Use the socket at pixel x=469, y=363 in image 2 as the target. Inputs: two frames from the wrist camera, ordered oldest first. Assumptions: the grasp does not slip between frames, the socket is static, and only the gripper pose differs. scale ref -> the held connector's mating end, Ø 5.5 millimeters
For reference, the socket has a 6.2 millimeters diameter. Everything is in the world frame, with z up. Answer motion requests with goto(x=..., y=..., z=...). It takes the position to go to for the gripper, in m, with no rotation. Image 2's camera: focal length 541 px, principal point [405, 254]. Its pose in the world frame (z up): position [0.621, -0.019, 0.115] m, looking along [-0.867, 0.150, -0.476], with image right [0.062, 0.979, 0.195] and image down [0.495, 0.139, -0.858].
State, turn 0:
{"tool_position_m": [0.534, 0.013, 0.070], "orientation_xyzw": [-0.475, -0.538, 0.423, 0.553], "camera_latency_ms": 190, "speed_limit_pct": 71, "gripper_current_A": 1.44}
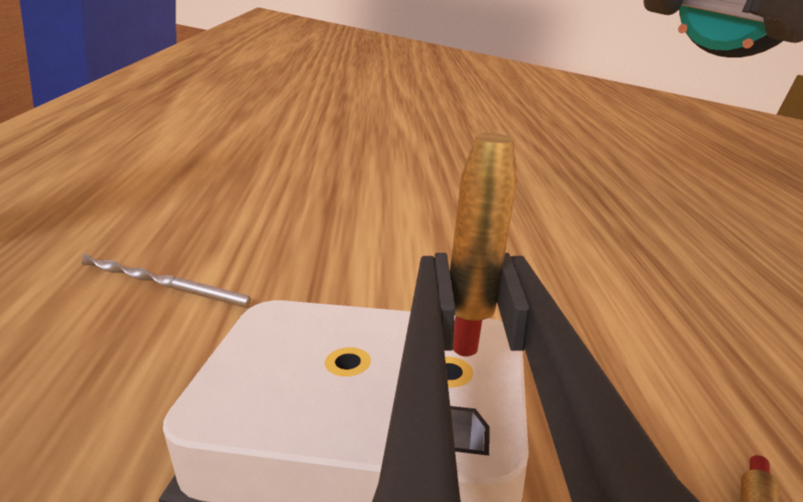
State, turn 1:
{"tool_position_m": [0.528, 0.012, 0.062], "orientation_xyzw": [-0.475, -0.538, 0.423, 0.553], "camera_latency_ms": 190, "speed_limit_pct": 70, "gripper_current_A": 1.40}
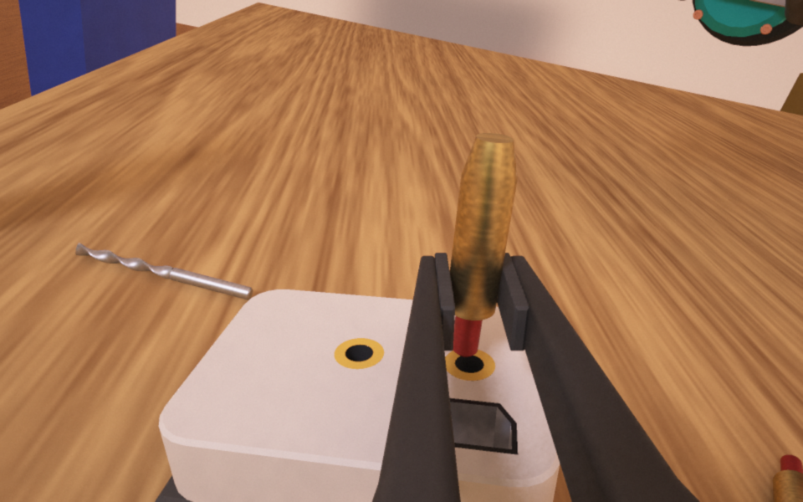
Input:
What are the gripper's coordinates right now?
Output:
[0.528, 0.012, 0.062]
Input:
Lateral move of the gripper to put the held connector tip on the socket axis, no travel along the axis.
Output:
goto(x=0.528, y=0.013, z=0.062)
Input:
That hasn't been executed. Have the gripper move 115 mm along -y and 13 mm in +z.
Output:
goto(x=0.528, y=-0.103, z=0.075)
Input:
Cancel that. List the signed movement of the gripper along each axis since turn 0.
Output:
[-0.006, -0.001, -0.008]
